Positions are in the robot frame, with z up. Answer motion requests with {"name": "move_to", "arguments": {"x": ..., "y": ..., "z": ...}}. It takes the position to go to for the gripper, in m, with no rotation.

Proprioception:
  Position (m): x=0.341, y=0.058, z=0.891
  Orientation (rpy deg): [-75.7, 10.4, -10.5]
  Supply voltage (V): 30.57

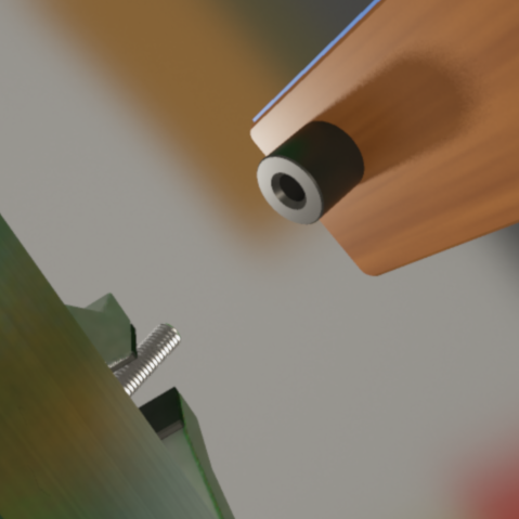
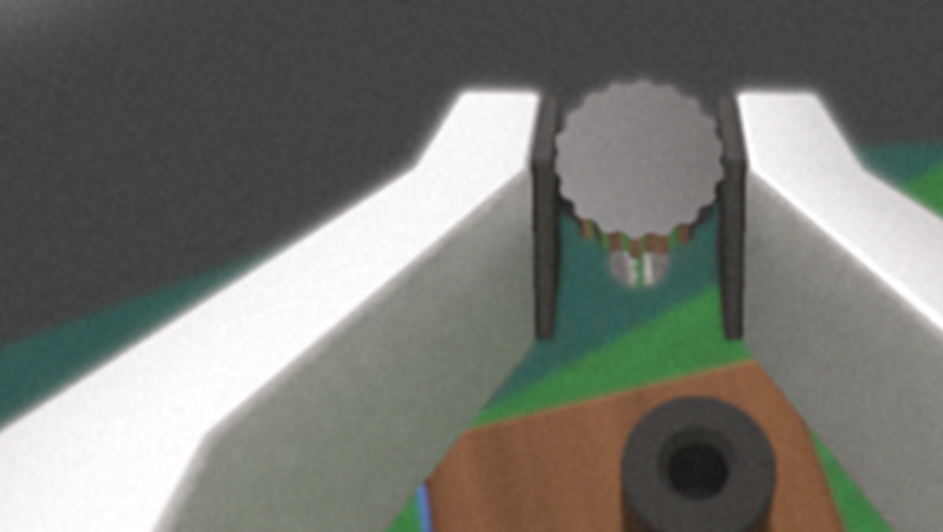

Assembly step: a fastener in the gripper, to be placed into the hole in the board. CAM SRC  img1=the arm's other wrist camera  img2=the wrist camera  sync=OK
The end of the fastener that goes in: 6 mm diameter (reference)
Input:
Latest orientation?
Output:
[-75.7, 10.4, -10.5]

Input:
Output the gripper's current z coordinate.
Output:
0.891 m
